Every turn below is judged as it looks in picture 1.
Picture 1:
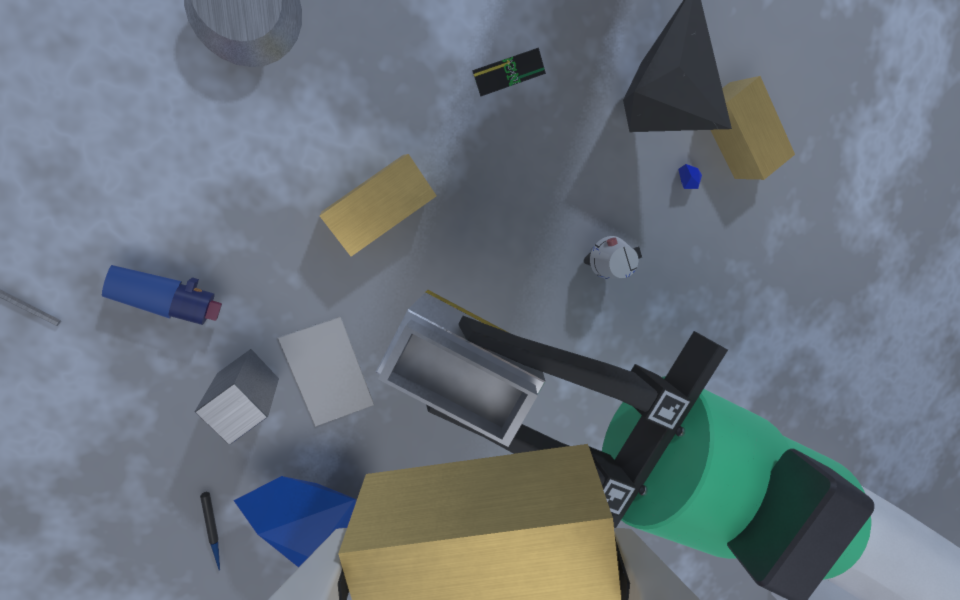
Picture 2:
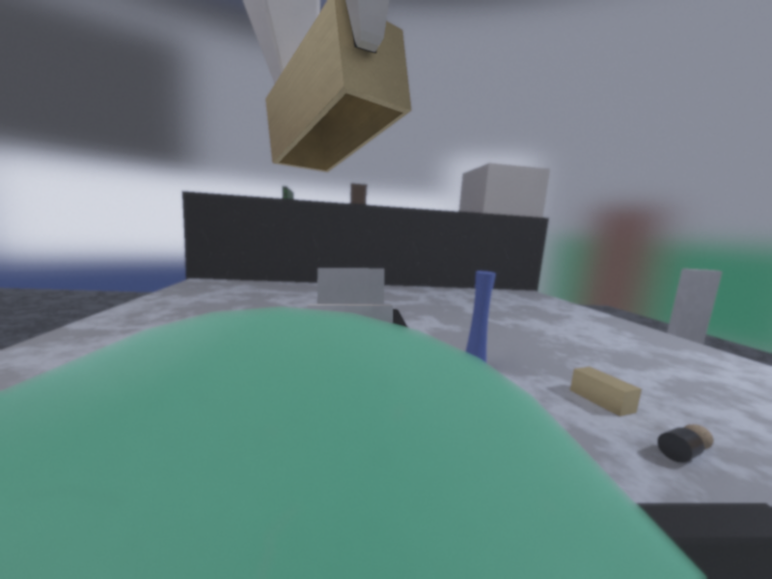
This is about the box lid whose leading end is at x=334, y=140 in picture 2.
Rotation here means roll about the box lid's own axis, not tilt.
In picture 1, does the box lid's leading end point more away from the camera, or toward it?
away
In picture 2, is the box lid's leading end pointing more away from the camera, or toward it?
toward
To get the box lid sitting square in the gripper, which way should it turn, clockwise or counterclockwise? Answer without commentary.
clockwise
